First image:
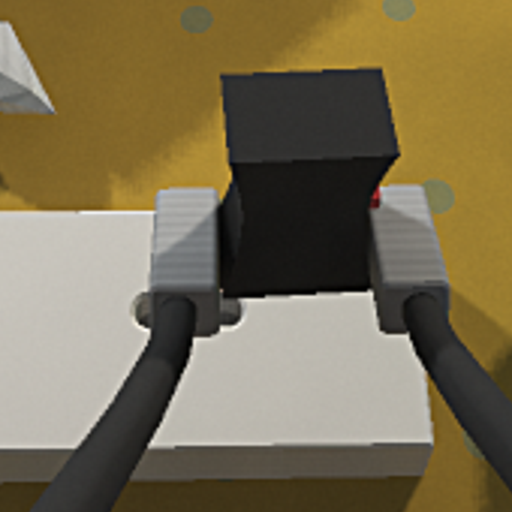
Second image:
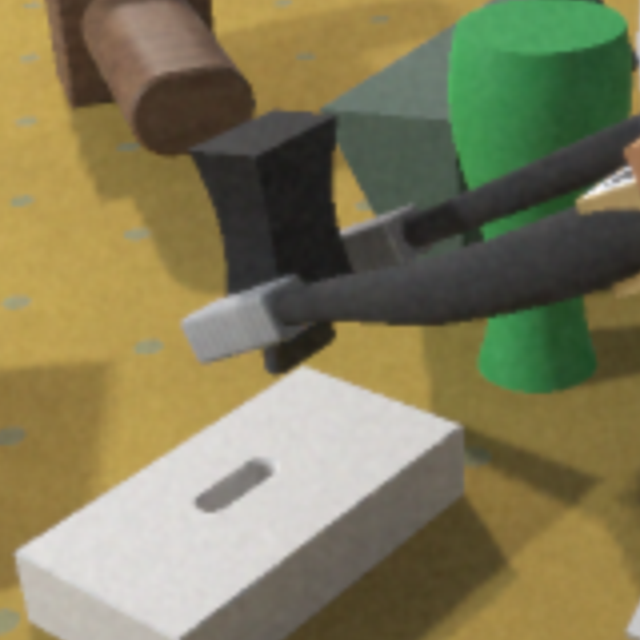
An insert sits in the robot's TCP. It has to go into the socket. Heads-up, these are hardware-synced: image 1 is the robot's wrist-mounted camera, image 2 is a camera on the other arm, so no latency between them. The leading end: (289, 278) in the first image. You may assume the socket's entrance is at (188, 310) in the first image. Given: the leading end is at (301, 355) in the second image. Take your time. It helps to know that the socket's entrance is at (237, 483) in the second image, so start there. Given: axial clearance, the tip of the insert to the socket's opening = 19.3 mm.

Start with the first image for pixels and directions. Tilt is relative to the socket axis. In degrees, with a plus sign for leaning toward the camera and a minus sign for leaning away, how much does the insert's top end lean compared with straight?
-7°

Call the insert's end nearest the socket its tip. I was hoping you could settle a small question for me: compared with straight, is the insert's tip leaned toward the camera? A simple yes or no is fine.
Yes

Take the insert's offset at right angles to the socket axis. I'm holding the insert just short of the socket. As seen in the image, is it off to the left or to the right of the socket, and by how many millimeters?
To the right, 15.4 mm

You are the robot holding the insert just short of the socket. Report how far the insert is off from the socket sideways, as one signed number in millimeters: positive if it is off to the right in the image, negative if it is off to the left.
+15.4 mm

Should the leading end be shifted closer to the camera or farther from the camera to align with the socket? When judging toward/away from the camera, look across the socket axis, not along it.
Farther

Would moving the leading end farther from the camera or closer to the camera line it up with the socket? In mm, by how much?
Farther, 2.6 mm

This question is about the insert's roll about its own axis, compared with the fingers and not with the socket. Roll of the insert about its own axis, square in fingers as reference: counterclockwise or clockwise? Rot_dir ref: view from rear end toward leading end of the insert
Counterclockwise

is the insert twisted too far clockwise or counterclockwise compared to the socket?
counterclockwise

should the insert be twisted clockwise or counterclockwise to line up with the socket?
clockwise

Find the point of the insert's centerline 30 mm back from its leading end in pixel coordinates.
(303, 157)

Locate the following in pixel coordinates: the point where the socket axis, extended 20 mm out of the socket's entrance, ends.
(186, 257)

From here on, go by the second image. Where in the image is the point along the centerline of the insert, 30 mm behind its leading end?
(273, 188)

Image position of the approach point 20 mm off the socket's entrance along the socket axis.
(226, 384)

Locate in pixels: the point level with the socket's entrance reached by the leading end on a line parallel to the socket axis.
(309, 448)

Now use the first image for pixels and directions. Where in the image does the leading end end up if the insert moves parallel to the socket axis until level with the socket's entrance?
(284, 328)

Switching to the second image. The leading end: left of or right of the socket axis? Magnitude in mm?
Right, 13.0 mm
